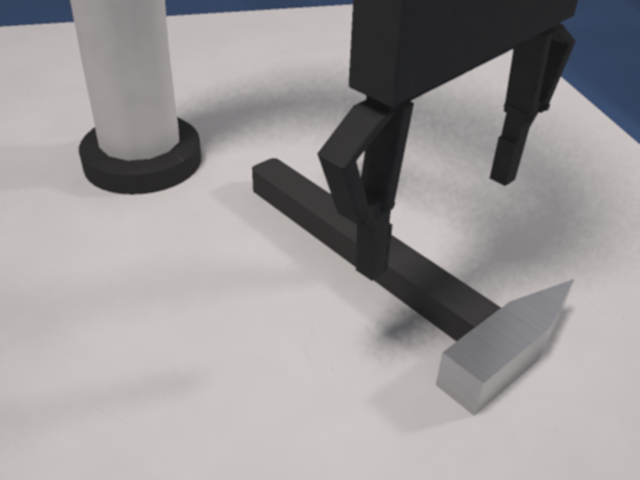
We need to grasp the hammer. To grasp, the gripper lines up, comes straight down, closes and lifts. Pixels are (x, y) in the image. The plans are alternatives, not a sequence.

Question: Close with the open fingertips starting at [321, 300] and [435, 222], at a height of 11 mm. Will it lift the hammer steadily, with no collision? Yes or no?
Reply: No

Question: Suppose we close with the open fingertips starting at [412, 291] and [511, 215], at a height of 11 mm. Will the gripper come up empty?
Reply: Yes

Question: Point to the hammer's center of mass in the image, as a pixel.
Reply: [486, 330]

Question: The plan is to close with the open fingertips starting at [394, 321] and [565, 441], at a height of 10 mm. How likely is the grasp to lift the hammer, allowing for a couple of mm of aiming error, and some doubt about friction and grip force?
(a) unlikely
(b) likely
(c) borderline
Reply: b

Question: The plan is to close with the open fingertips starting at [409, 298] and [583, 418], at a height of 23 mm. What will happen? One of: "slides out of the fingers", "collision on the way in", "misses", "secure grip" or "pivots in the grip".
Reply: secure grip

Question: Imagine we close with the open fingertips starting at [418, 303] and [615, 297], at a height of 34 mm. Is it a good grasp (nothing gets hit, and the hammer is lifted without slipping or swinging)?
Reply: No

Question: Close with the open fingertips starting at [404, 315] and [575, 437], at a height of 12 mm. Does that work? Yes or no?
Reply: Yes

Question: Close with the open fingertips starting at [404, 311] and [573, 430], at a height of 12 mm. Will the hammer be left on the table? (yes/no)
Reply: no

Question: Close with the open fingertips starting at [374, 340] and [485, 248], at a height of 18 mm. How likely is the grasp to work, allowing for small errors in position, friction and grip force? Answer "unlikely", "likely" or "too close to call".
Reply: too close to call

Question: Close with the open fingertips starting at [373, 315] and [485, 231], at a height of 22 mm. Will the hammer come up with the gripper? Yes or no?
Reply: No
